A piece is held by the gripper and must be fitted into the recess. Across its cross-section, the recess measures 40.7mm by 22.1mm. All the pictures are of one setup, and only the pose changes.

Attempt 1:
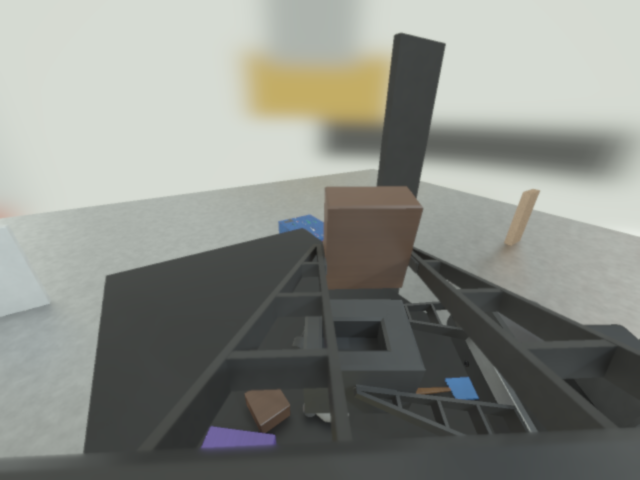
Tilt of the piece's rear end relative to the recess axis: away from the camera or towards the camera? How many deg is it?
0 deg
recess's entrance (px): (353, 333)
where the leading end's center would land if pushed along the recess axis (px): (352, 333)

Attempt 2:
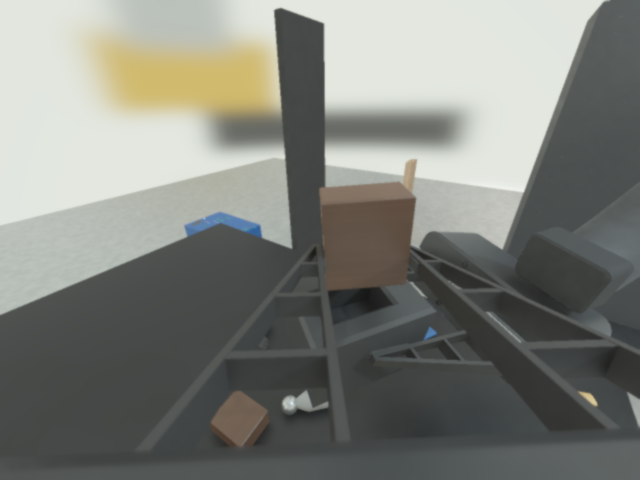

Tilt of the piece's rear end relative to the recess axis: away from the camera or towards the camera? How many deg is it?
away, 5 deg
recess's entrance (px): (352, 297)
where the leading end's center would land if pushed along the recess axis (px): (359, 294)

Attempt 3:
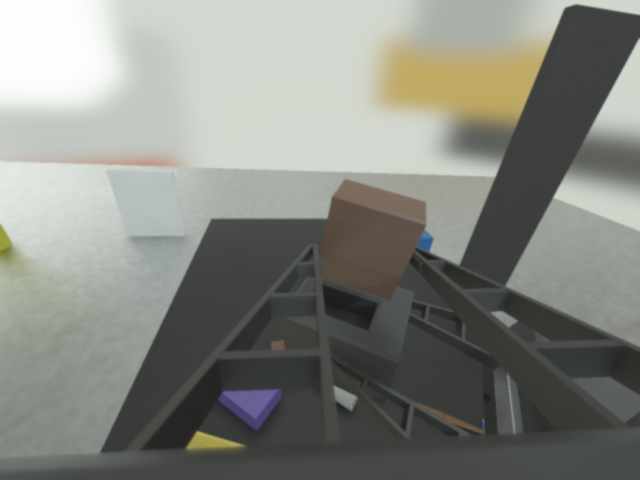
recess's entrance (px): (342, 303)
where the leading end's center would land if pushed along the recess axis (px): (351, 311)

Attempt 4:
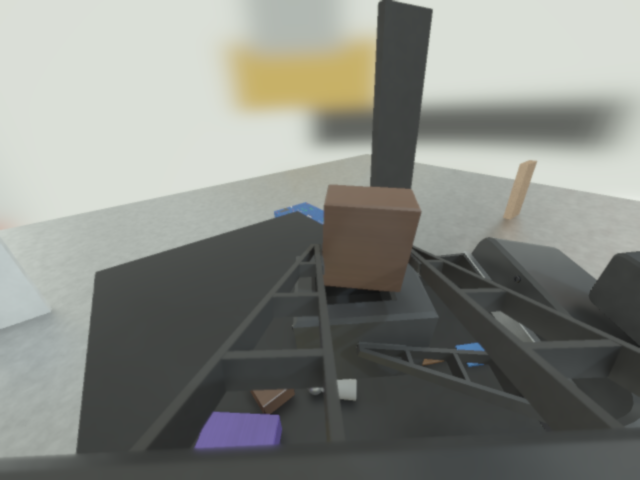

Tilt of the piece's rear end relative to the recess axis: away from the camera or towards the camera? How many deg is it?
away, 2 deg
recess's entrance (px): (351, 284)
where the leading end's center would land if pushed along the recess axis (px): (359, 285)

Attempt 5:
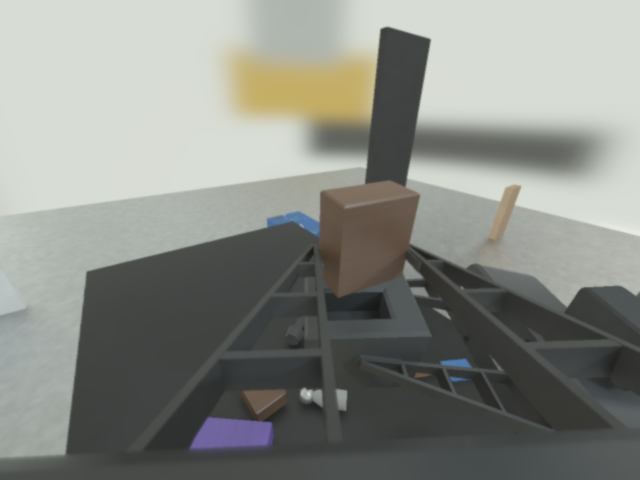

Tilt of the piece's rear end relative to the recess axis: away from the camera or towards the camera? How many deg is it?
away, 5 deg
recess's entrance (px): (355, 303)
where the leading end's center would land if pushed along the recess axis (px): (354, 313)

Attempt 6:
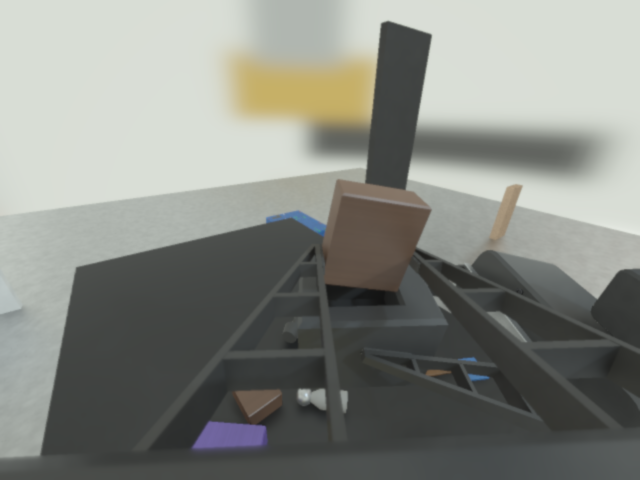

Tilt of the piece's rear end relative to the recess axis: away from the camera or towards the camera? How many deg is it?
away, 7 deg
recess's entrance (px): (357, 287)
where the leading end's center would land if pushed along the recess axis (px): (354, 284)

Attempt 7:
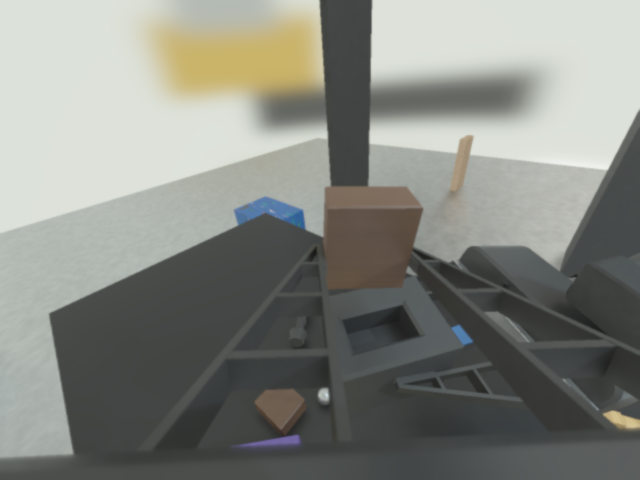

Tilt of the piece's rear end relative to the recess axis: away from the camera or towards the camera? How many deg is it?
away, 7 deg
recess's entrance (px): (380, 325)
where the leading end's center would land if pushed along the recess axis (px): (357, 311)

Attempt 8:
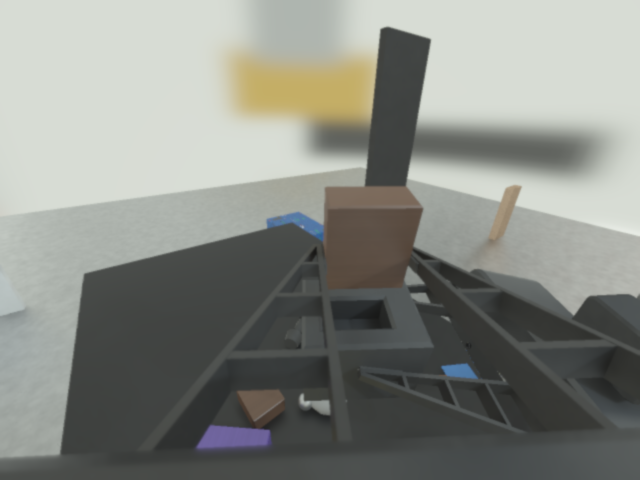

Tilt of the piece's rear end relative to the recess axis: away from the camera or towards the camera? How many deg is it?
0 deg
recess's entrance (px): (354, 311)
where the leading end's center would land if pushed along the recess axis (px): (354, 311)
